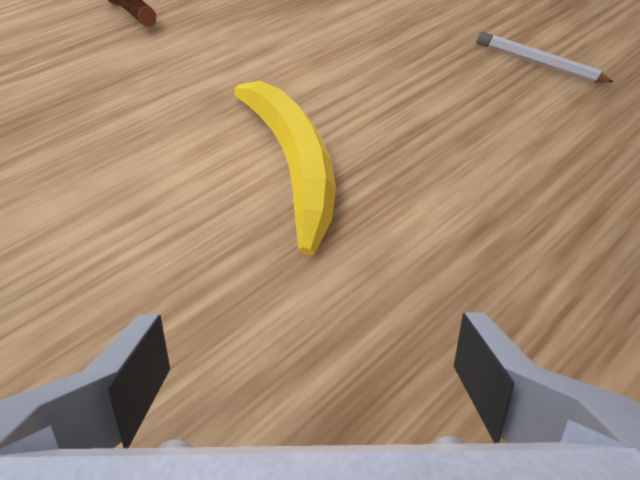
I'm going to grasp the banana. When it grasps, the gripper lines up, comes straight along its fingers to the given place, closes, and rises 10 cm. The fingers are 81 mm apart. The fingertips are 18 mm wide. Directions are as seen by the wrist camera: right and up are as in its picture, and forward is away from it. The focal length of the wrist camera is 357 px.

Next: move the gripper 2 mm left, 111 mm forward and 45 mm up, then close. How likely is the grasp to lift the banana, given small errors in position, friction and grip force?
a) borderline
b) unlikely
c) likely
c
